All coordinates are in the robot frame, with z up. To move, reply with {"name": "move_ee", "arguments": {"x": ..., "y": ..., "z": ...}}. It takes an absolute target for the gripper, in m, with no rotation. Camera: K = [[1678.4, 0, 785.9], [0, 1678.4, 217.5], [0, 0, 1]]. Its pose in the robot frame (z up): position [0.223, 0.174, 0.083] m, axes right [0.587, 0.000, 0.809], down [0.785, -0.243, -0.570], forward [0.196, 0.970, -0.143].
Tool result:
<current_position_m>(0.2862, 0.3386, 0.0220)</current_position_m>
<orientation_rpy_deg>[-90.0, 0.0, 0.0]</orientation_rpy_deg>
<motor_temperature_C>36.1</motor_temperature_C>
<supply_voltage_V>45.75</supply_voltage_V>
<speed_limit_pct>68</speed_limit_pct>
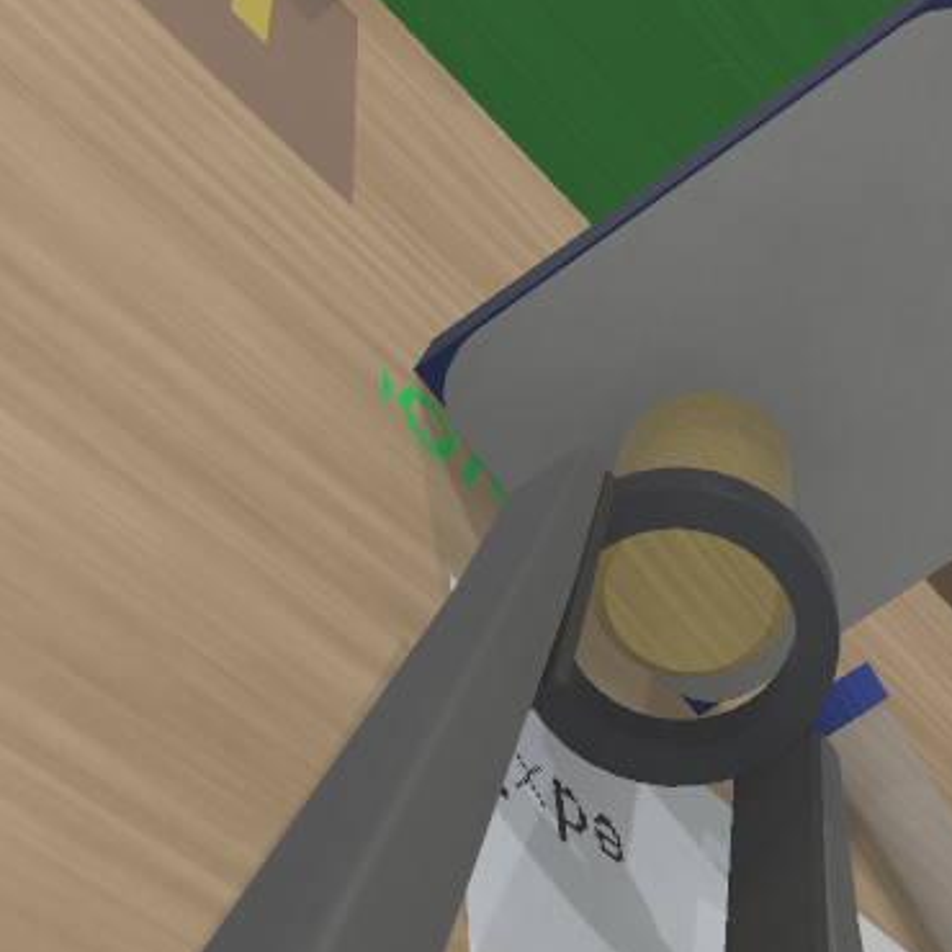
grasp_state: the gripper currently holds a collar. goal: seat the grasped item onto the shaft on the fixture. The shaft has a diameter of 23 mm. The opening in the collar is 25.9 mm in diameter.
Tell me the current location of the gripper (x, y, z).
(0.2862, 0.3386, 0.0220)

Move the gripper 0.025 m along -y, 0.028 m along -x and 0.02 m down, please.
{"name": "move_ee", "arguments": {"x": 0.2582, "y": 0.3136, "z": 0.0020}}

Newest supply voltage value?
45.75 V
